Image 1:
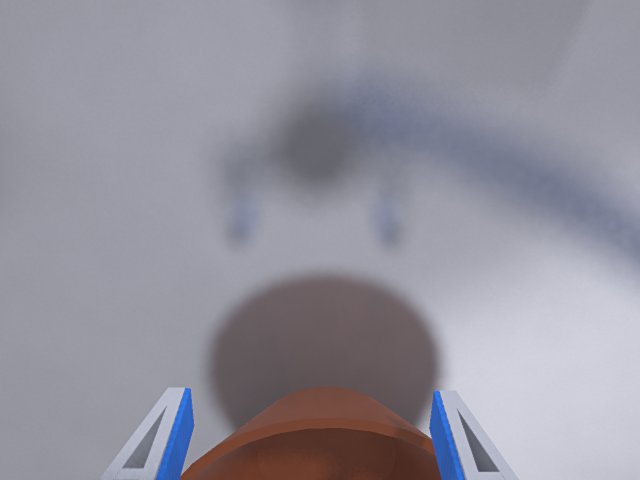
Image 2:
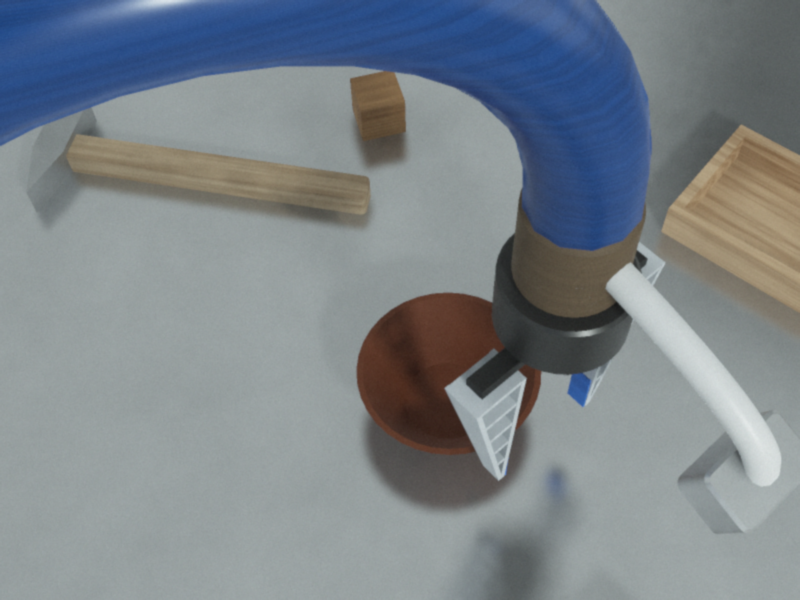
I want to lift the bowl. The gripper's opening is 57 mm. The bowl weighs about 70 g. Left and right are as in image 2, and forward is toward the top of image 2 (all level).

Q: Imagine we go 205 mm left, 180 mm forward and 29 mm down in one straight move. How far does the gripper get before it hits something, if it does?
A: About 88 mm
